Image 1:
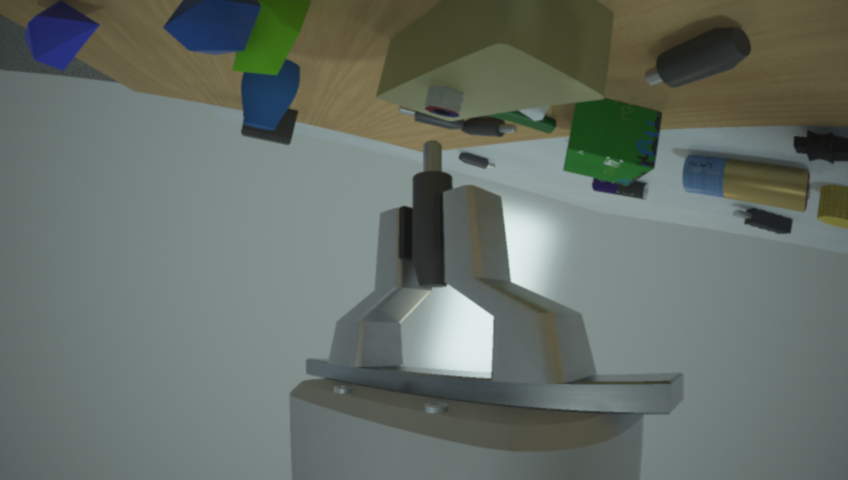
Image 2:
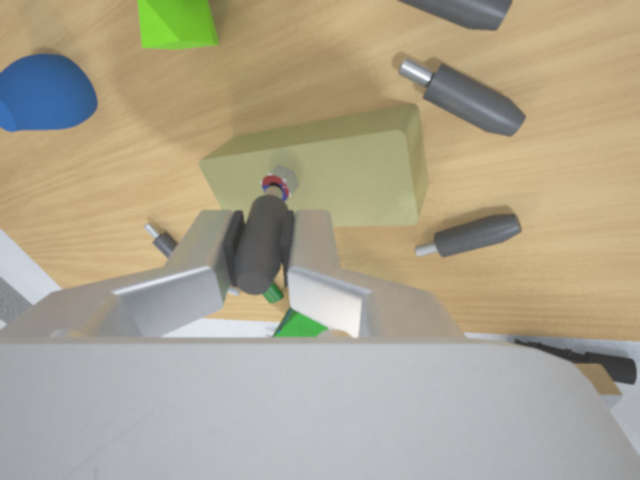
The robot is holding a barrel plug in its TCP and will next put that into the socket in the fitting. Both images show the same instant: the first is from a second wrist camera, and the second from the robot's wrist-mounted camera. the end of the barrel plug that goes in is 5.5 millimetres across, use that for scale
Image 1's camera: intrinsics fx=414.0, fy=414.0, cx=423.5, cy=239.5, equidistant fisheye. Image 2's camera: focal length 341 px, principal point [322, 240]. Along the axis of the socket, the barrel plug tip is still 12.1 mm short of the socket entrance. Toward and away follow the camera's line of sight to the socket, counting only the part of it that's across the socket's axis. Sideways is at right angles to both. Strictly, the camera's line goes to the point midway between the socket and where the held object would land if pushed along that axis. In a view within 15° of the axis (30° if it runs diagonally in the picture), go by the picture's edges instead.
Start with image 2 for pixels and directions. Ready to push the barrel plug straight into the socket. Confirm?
No. Tilt the barrel plug's back end 14° to the left and 17° away from the viewer, pivoting on its leading end. Shift the barrel plug 0.6 mm to the left and 9.5 mm away from the viewer. Then push it straight in.
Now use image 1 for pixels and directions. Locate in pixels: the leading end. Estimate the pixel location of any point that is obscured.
[432, 143]
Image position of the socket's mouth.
[442, 111]
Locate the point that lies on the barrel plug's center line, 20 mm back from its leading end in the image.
[432, 209]
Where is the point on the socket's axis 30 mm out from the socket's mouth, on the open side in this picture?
[421, 204]
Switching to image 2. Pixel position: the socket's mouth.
[275, 188]
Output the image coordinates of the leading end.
[274, 192]
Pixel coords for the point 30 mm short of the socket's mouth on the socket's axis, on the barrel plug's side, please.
[229, 238]
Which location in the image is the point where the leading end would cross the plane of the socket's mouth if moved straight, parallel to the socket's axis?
[290, 175]
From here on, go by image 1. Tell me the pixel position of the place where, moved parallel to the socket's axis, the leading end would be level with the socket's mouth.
[441, 104]
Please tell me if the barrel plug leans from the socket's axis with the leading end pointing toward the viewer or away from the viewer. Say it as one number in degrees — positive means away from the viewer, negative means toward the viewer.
+18
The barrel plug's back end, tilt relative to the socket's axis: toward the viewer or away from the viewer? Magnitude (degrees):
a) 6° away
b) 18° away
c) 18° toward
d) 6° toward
c
